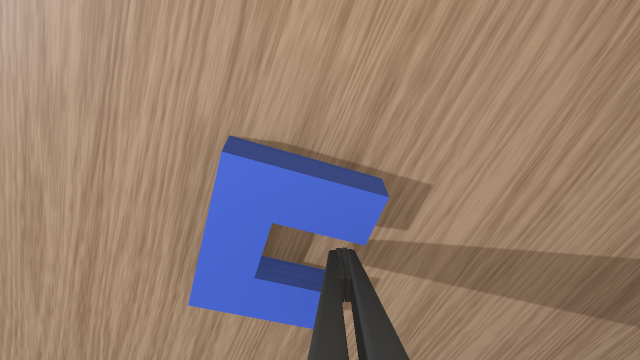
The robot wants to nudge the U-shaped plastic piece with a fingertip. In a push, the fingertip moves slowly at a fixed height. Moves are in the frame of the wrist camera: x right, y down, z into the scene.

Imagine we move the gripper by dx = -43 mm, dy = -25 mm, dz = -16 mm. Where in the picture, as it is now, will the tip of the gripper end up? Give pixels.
(223, 199)

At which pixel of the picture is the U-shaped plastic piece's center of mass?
(272, 242)

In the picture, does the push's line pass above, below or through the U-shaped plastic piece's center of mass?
Above it

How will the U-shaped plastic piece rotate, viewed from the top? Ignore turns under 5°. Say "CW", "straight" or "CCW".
CCW

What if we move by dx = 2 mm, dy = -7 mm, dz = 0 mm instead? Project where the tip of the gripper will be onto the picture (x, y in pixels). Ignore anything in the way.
(345, 240)

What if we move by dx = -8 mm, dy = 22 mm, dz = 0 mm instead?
(321, 313)

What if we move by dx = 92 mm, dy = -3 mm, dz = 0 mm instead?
(571, 250)
